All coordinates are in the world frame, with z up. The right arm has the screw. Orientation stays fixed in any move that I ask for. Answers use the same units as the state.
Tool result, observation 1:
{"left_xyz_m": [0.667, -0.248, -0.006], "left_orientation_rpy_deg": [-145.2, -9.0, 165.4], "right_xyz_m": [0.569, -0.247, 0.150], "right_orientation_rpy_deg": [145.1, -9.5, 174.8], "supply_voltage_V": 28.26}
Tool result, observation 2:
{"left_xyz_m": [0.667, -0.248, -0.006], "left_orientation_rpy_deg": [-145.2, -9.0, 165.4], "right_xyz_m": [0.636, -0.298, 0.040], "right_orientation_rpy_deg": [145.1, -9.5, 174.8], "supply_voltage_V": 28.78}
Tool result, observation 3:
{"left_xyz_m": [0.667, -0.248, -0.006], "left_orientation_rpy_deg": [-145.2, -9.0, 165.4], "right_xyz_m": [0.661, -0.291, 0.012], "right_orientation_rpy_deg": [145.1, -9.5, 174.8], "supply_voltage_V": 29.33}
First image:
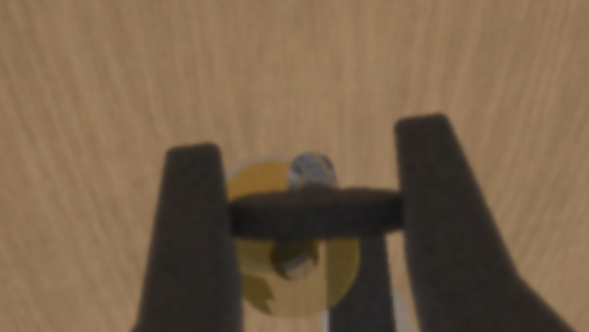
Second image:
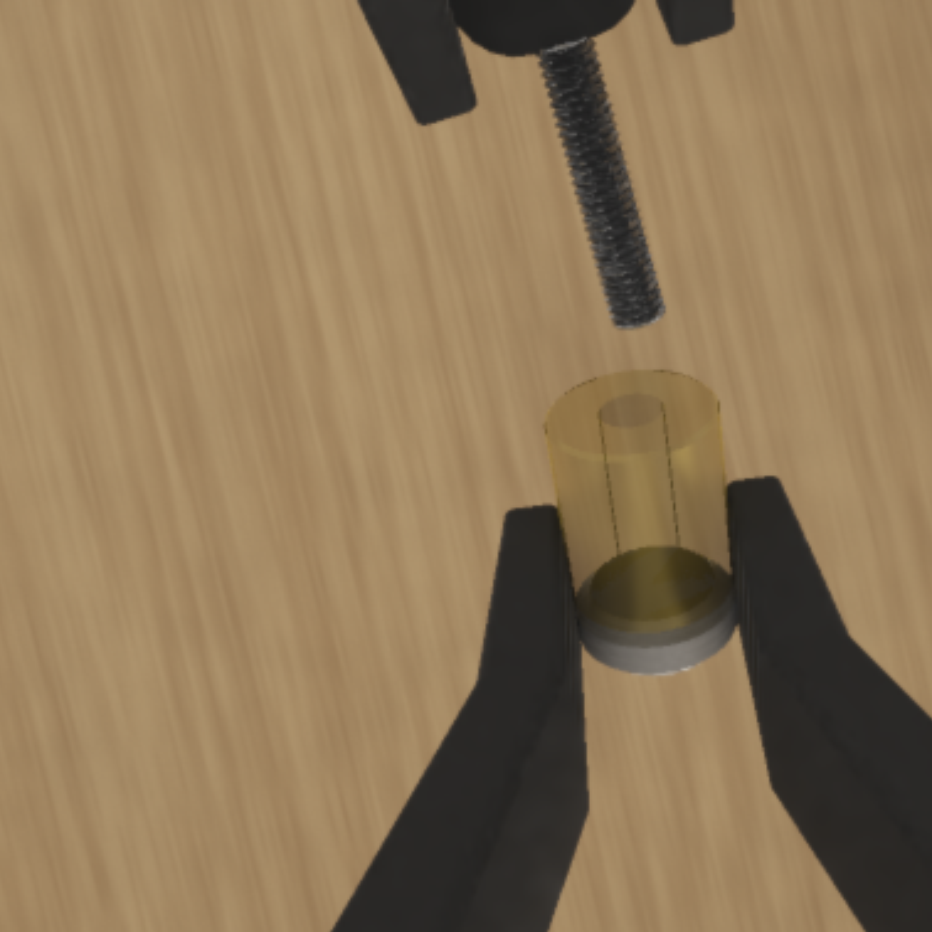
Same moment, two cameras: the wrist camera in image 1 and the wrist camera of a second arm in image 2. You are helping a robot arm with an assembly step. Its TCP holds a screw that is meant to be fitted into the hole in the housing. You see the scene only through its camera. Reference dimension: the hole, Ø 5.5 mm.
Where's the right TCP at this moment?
[0.661, -0.291, 0.012]
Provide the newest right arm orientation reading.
[145.1, -9.5, 174.8]
